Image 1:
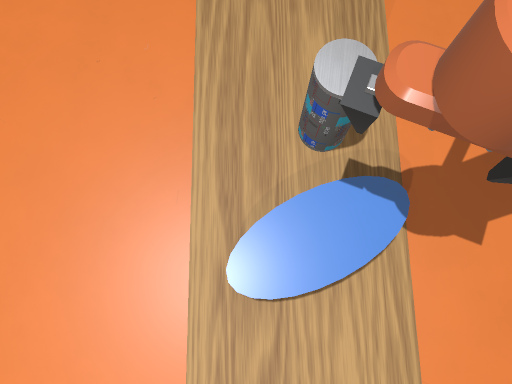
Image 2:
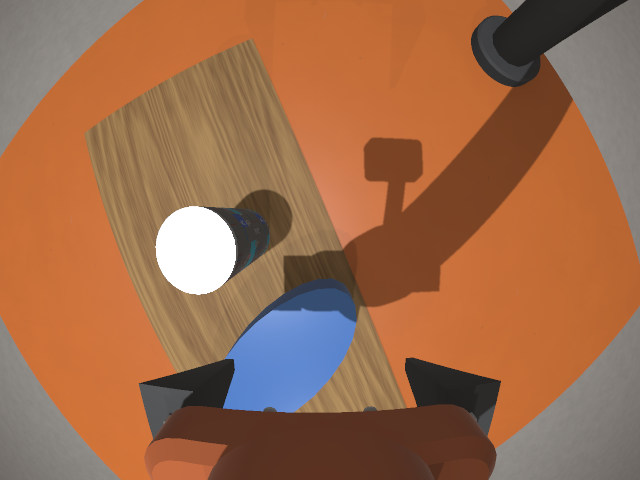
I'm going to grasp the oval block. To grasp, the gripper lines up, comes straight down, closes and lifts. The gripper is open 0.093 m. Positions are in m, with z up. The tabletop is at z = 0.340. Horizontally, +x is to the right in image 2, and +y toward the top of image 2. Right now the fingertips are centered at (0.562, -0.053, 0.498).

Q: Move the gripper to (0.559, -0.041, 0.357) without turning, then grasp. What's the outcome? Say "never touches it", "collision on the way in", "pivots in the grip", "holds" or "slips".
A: slips

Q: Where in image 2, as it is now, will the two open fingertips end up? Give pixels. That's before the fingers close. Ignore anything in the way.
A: (267, 286) and (365, 285)

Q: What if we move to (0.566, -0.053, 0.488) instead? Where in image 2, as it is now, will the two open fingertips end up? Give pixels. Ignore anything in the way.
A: (245, 357) and (407, 355)

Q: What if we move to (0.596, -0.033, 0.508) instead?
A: (295, 340) and (474, 331)

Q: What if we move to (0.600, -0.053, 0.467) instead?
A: (306, 344) and (448, 338)

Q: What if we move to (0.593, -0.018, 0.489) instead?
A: (291, 300) and (457, 295)
